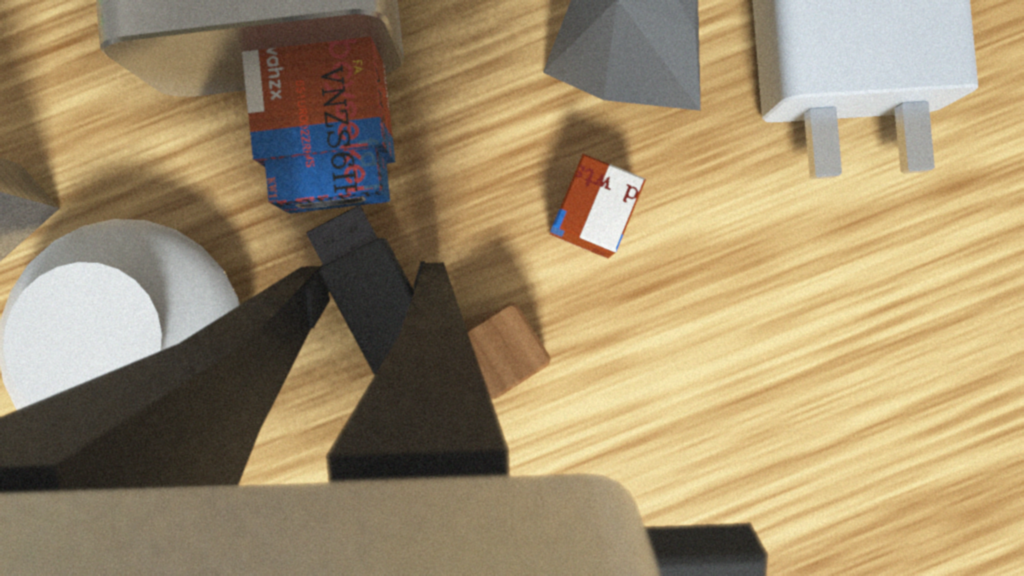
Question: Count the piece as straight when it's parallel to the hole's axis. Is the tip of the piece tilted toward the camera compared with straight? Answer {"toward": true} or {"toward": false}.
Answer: {"toward": true}
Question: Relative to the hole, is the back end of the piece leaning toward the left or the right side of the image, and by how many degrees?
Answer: Toward the right side, 22 degrees
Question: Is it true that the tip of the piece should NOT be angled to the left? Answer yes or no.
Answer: yes
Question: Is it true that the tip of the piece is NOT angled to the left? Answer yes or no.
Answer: no
